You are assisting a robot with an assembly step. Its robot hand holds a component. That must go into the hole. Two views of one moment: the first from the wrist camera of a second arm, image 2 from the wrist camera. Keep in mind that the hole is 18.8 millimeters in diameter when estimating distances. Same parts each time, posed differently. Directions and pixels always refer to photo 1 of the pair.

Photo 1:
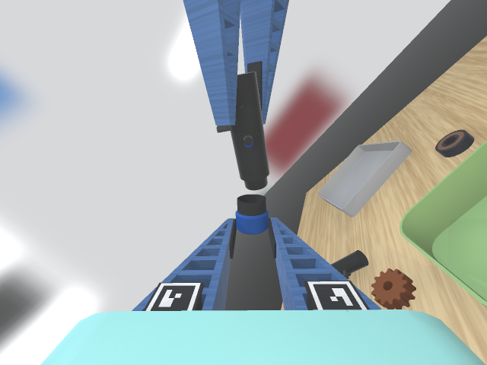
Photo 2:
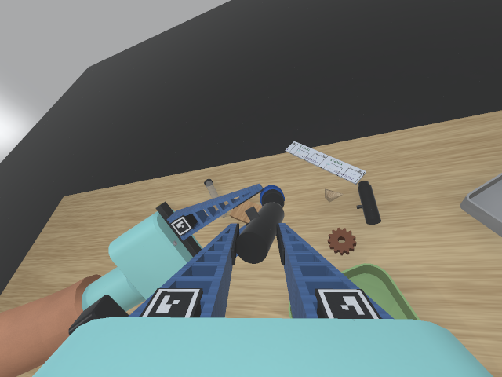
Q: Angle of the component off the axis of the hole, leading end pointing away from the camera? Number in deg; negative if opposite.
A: +13.7
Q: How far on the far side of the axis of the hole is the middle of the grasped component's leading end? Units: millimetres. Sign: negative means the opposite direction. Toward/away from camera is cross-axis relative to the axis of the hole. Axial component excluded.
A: -2
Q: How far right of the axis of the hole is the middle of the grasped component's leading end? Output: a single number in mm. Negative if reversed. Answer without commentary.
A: +4
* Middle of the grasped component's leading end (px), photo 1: (256, 184)
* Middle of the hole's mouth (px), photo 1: (251, 198)
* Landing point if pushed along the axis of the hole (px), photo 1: (256, 199)

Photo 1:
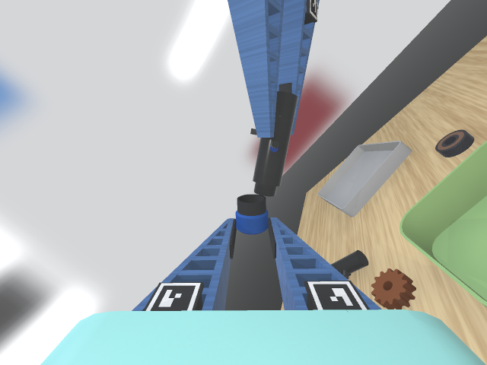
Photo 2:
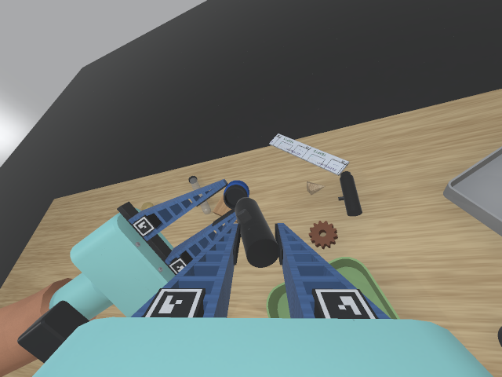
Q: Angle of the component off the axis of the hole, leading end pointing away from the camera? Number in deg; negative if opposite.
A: -6.5
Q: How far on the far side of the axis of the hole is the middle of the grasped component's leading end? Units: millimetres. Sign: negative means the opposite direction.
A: +5
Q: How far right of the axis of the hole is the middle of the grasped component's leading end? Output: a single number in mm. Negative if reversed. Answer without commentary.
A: +10
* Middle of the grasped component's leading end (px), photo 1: (264, 193)
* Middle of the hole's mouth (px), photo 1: (251, 198)
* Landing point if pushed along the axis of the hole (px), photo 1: (264, 196)

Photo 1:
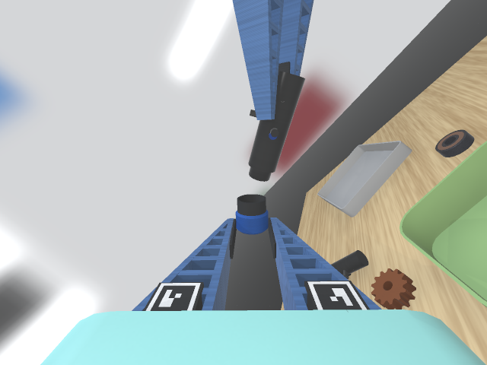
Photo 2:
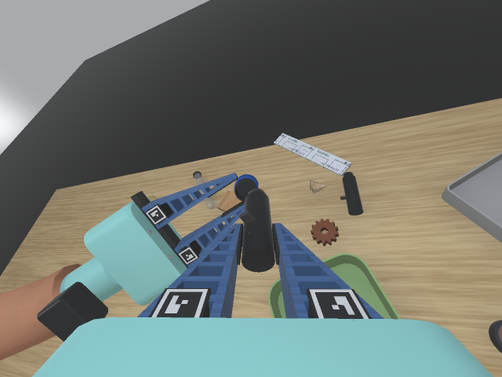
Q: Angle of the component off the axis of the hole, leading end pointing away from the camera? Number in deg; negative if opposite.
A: +9.4
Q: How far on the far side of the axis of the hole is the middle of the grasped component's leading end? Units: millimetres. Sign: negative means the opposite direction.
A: +9
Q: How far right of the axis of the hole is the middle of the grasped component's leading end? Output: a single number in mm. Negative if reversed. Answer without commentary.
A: +6
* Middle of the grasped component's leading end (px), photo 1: (258, 176)
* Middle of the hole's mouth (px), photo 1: (251, 198)
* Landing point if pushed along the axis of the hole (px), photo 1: (259, 194)
